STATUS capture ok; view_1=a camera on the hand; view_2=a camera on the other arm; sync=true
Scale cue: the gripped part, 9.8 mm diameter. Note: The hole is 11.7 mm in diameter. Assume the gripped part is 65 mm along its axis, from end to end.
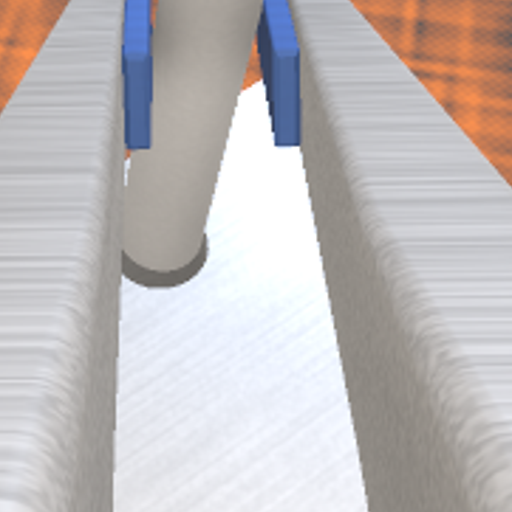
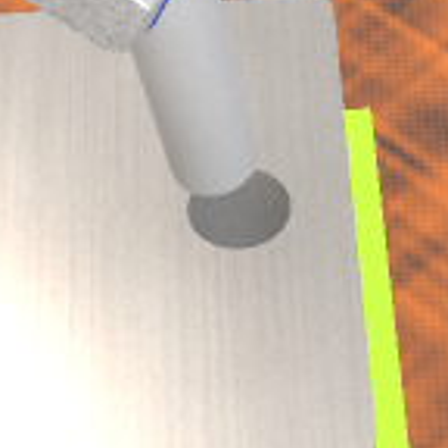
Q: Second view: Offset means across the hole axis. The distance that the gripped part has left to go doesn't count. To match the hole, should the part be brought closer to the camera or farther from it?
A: Closer

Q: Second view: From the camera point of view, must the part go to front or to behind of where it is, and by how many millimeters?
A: To front, 1.5 mm

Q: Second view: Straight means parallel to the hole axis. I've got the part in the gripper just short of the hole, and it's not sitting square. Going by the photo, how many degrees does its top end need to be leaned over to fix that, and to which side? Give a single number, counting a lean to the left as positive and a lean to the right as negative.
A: -7°

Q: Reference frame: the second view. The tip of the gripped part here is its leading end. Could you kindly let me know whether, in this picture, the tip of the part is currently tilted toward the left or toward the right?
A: The tip is tilted toward the right.

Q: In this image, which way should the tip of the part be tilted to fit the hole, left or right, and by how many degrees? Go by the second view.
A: Left, 7 degrees

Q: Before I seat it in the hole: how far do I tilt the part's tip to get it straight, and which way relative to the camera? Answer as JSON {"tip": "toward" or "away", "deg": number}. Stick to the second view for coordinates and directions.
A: {"tip": "toward", "deg": 5}

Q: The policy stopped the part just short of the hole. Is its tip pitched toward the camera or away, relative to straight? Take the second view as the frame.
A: Its tip is pitched away from the camera.

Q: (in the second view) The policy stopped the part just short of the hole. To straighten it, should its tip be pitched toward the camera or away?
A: Its tip should be pitched toward the camera.

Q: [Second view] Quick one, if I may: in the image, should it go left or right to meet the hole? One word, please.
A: right
